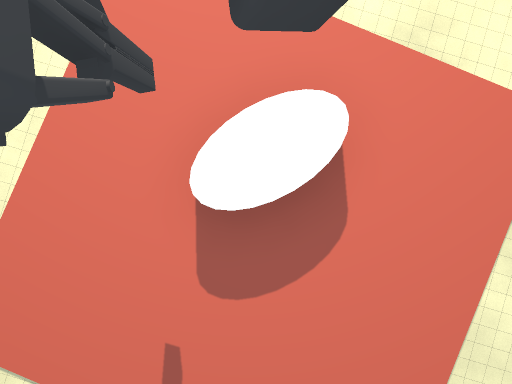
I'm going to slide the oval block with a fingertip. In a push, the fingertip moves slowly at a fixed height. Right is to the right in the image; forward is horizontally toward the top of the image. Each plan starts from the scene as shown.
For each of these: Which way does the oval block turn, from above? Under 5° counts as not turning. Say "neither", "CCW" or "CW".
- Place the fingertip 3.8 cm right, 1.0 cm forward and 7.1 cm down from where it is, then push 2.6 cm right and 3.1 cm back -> CW
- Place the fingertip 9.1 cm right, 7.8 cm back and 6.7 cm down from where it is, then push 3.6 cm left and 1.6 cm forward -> CW
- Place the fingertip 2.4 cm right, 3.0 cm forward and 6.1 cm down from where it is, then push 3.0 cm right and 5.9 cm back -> CCW
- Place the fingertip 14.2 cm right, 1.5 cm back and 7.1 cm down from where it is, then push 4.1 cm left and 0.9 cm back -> neither
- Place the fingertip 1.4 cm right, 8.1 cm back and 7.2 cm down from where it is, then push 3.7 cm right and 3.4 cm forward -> neither
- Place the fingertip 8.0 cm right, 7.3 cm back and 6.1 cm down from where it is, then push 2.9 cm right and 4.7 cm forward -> CCW
